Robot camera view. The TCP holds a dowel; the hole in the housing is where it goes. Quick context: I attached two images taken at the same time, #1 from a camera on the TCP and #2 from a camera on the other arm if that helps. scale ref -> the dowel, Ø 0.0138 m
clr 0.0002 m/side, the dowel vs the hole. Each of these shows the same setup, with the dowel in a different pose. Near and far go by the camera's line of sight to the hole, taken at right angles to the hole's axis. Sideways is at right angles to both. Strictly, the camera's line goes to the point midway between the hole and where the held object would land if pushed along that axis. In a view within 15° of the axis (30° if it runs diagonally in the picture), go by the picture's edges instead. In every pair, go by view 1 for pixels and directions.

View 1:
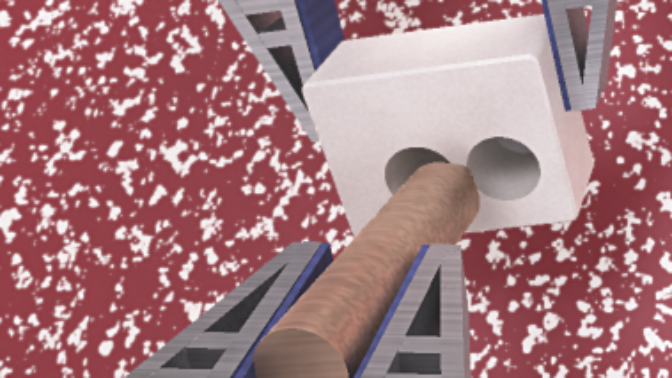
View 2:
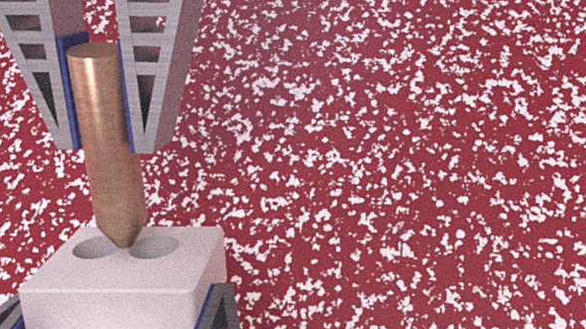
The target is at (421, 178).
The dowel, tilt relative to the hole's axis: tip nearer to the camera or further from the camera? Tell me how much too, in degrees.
4.5° further
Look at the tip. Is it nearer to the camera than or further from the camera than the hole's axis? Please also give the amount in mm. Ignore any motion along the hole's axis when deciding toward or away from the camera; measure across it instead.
5.2 mm nearer

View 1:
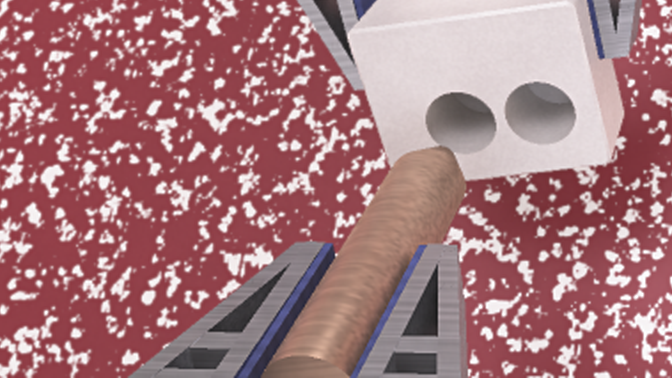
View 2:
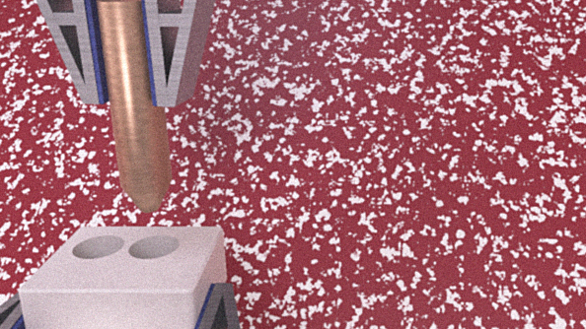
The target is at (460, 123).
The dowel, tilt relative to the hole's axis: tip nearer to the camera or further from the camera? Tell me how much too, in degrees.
0.0°
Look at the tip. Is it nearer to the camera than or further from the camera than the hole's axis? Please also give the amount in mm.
0.0 mm

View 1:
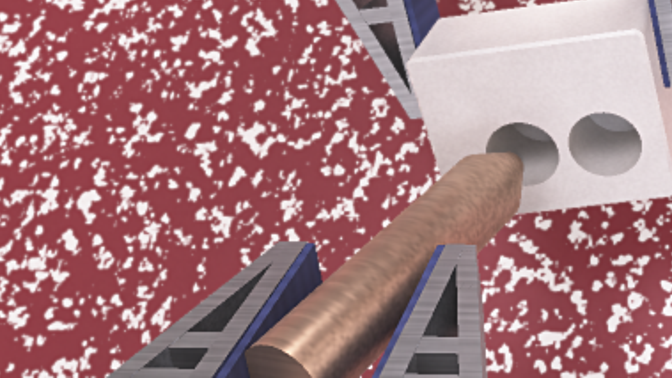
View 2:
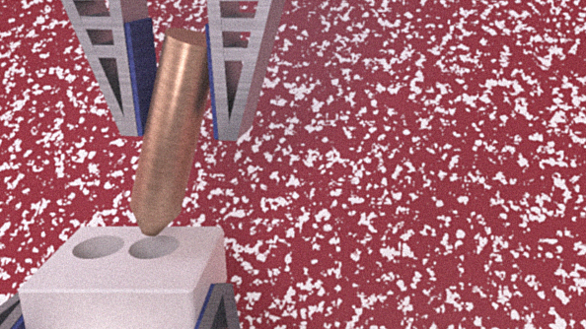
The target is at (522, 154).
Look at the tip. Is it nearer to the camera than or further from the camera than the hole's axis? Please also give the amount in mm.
1.5 mm nearer
